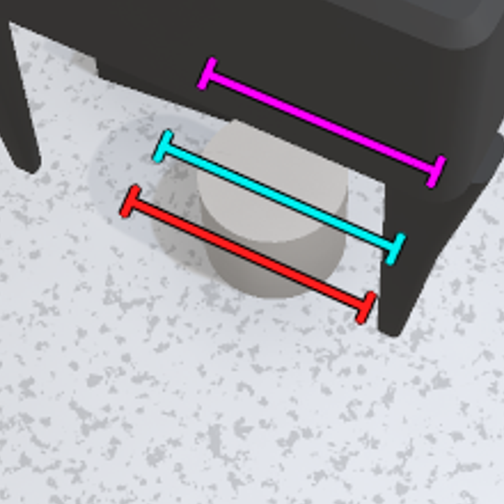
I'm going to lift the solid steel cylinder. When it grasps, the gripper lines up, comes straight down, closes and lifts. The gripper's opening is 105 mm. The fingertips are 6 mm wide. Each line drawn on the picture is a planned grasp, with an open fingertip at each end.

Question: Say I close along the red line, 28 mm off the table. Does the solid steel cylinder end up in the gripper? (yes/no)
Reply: no
